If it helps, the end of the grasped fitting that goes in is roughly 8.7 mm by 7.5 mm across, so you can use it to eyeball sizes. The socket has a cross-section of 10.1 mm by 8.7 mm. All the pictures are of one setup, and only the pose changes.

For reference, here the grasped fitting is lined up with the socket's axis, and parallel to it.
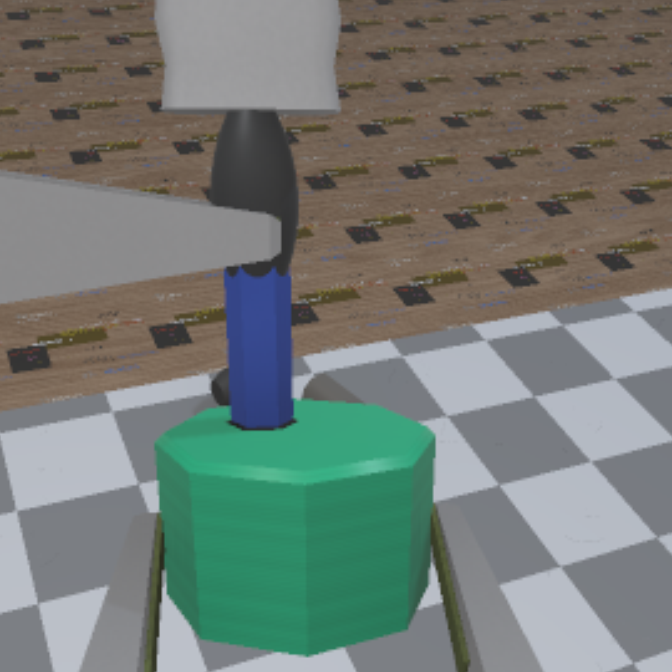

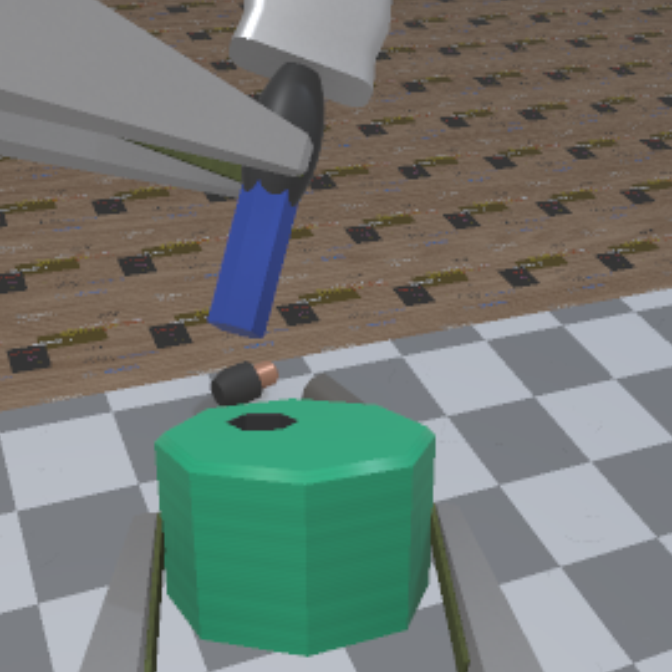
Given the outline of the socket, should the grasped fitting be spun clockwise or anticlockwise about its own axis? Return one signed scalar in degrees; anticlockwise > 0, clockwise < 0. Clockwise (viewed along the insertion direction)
-3
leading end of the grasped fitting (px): [235, 330]
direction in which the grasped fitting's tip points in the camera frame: [-0.25, 0.97, 0.03]

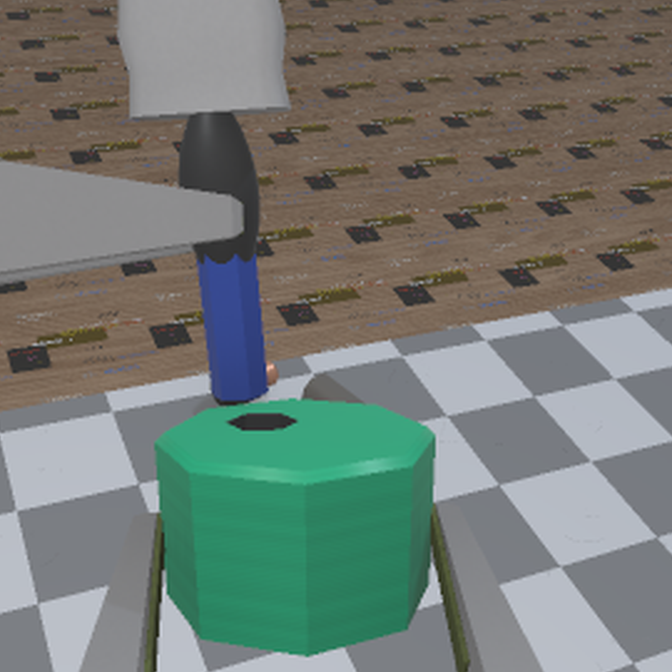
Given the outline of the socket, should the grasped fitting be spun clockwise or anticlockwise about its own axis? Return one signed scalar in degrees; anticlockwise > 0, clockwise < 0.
+8
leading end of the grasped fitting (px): [240, 394]
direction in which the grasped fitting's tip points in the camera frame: [0.06, 0.92, 0.38]

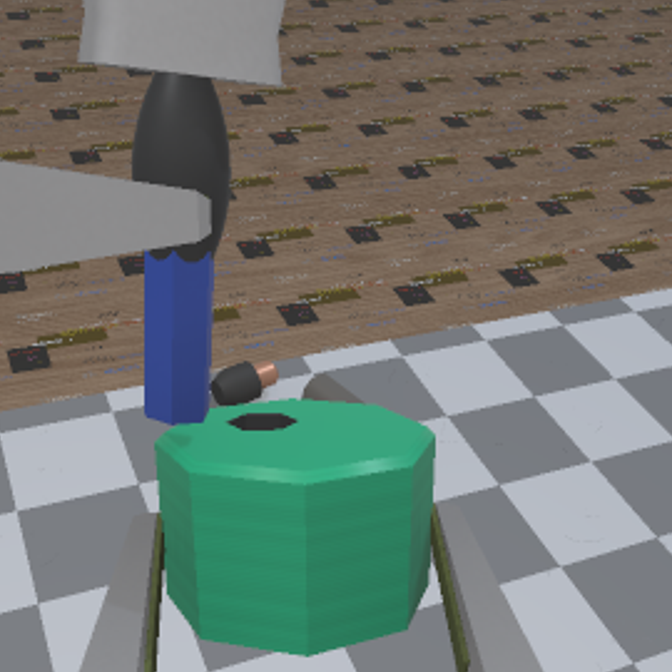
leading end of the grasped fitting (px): [177, 414]
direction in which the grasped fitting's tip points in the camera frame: [-0.10, 0.90, 0.43]

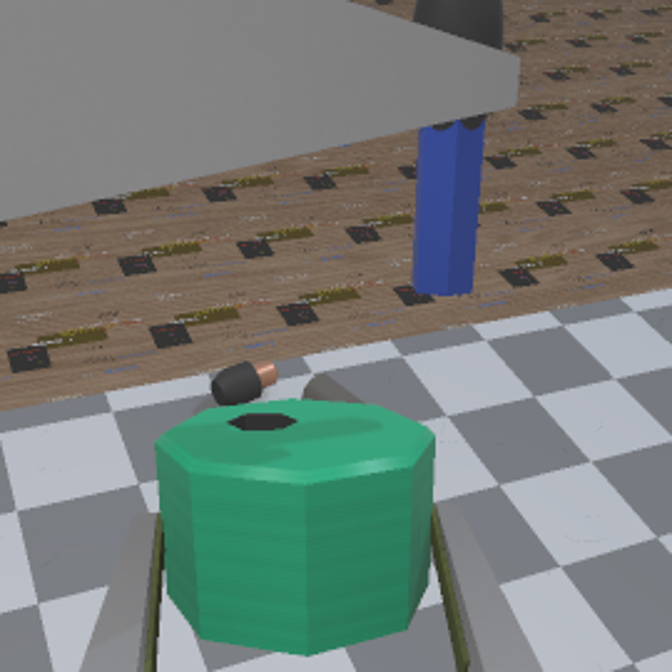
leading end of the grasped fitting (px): [441, 290]
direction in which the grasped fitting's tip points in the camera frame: [-0.01, 0.90, 0.44]

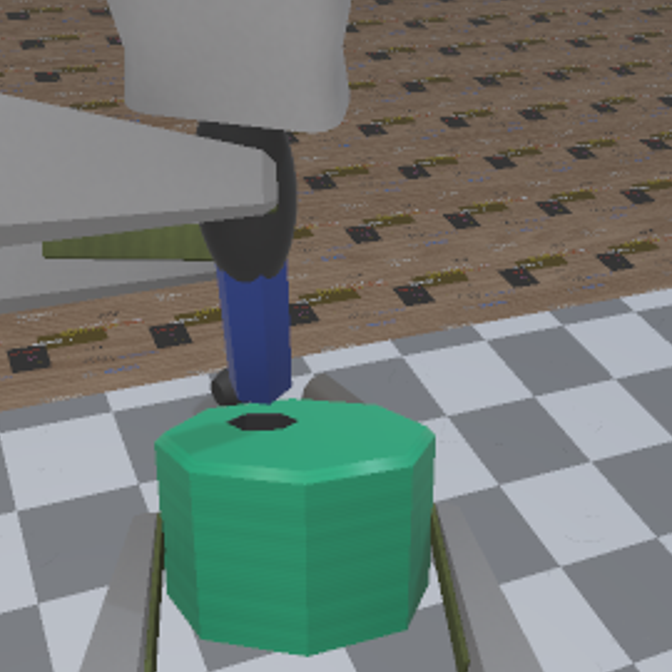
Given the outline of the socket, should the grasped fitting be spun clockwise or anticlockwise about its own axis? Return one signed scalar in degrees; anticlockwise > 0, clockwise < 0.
+15
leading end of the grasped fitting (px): [260, 384]
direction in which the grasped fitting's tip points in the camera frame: [-0.02, 0.59, 0.81]

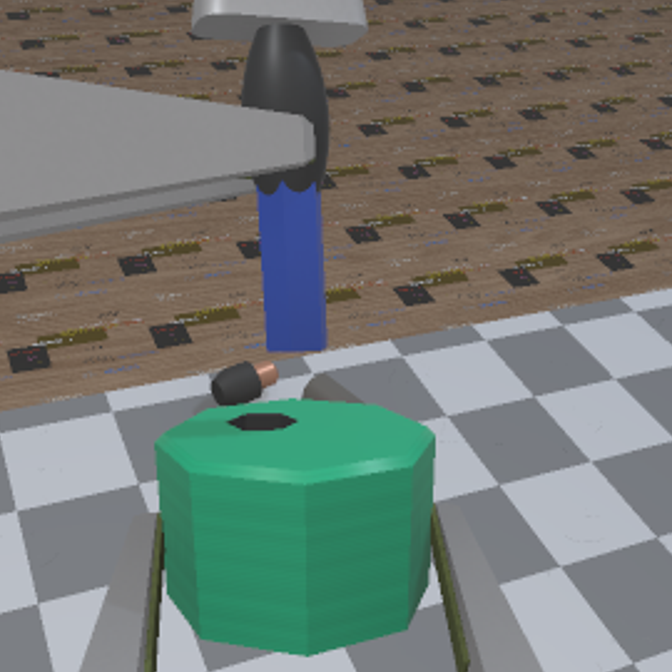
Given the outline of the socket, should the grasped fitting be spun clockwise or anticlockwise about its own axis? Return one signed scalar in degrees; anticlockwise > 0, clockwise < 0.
-17
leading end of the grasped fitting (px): [297, 350]
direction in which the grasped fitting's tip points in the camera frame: [0.04, 0.97, 0.25]

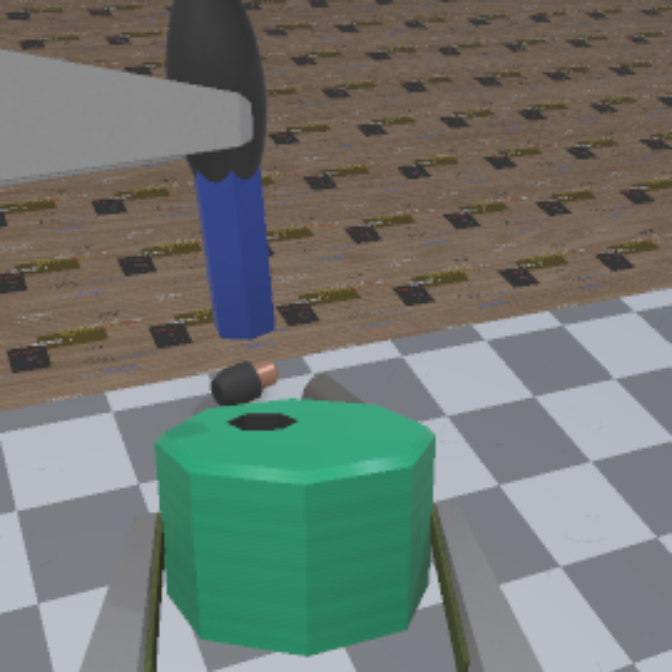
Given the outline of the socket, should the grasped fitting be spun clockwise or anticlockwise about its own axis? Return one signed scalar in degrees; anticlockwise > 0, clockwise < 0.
+20
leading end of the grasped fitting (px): [244, 328]
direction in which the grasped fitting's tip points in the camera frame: [0.05, 0.81, 0.58]
